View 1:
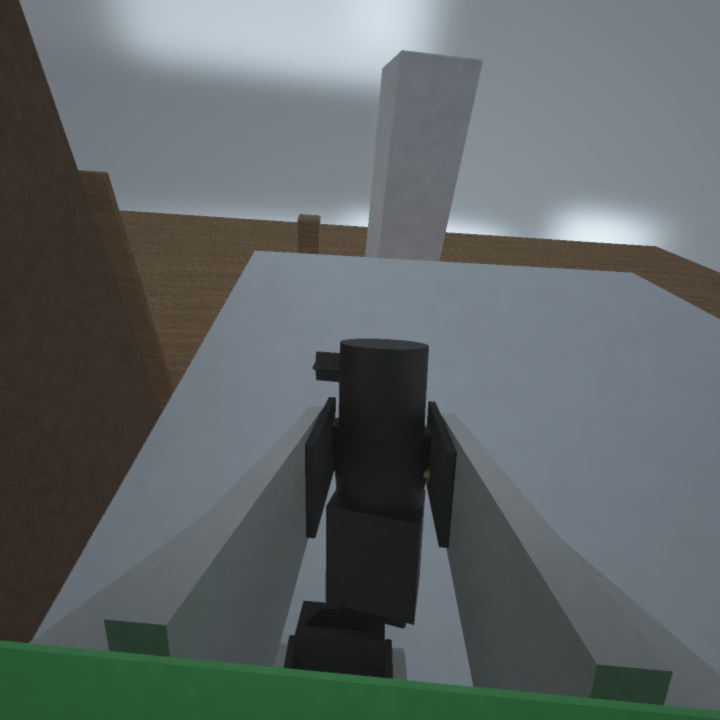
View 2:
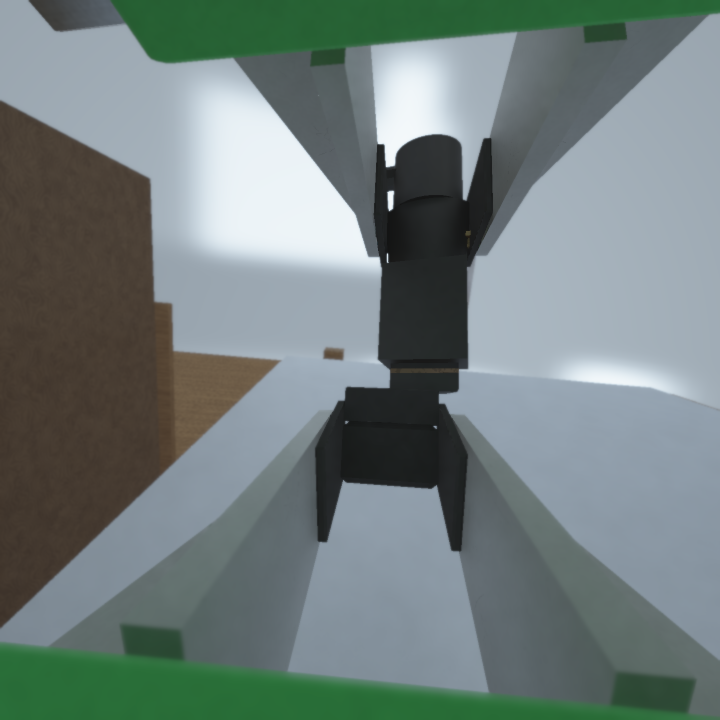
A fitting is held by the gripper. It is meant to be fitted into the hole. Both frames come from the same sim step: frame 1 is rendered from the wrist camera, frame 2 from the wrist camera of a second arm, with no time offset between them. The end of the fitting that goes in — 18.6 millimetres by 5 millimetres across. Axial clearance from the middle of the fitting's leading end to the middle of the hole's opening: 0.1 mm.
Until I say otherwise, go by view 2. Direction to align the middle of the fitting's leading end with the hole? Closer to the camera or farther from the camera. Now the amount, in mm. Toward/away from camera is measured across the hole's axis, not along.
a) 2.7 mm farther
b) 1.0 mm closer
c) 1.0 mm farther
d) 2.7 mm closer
d

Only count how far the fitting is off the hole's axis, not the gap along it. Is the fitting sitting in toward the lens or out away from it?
out

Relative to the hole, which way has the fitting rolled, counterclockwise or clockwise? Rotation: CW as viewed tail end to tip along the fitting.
clockwise

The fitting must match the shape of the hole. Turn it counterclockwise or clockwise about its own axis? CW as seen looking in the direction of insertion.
counterclockwise

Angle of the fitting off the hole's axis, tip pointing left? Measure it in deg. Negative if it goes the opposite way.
0
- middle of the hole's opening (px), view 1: (341,619)
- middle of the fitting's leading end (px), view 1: (373,612)
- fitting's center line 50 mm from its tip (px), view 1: (379,448)
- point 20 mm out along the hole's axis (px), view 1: (342,556)
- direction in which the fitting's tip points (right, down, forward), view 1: [-0.02, 0.98, 0.20]
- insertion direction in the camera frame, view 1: [-0.02, 0.98, 0.20]
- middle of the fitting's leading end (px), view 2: (424,392)
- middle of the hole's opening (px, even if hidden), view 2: (392,390)
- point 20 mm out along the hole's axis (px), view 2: (394,320)
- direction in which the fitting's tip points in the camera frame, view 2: [-0.05, 0.98, -0.21]
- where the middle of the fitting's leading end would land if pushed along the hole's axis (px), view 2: (424,393)
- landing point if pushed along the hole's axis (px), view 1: (373,613)

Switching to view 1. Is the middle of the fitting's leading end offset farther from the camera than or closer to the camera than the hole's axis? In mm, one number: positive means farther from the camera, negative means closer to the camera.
2.1

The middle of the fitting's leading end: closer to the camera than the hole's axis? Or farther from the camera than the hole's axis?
farther
